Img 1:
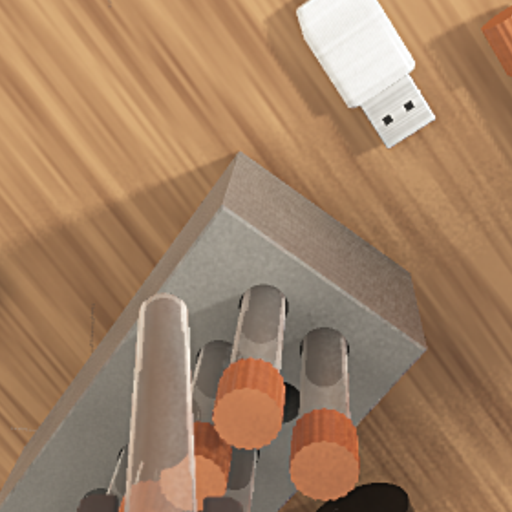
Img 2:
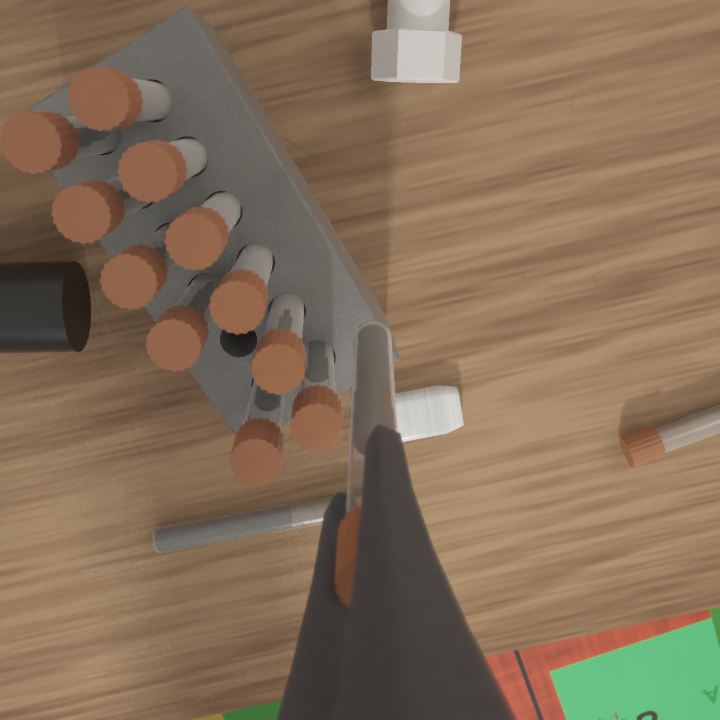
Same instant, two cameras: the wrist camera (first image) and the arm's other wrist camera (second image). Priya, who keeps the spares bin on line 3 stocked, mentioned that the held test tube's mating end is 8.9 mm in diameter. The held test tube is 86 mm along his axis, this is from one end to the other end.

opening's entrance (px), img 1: (279, 402)
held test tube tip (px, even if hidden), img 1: (163, 313)
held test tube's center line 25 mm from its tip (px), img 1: (162, 374)
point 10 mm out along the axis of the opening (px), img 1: (277, 425)
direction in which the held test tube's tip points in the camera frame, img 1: [0.01, -0.43, 0.91]
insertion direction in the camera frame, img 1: [0.15, -0.42, 0.90]
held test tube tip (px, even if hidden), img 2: (372, 336)
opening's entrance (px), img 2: (238, 339)
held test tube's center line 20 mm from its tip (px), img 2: (373, 373)
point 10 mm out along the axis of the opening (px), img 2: (234, 351)
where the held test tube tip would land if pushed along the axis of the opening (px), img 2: (367, 312)
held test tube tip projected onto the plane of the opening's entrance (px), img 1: (179, 271)
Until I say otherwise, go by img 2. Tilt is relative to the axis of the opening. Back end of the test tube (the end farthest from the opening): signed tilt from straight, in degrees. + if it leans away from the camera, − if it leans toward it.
7°
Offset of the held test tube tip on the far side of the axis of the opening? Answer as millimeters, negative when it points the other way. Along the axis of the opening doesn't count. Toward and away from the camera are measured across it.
-10.2
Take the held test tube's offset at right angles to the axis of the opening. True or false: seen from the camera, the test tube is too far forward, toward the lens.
True
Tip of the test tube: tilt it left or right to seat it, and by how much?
Left by 3°
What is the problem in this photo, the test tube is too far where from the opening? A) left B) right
B
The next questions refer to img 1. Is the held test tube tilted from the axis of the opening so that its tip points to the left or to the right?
left
